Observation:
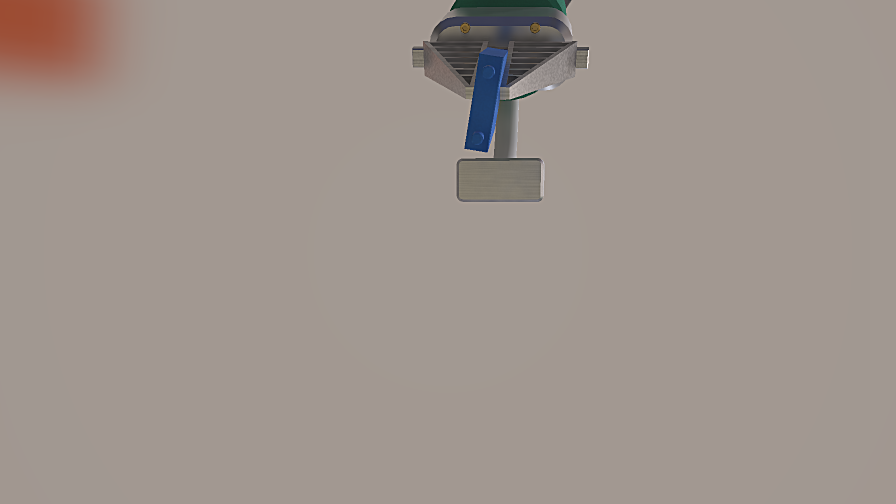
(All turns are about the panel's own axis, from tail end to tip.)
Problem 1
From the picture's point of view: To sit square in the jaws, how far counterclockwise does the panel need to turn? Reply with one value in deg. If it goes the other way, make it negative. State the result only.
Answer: 8.7
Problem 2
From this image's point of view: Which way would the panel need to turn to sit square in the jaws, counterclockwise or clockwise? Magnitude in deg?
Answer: counterclockwise, 8.7°
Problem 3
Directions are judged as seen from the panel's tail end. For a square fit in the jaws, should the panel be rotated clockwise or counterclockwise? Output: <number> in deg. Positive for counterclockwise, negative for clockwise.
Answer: -8.7
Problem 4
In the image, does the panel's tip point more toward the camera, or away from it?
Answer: toward
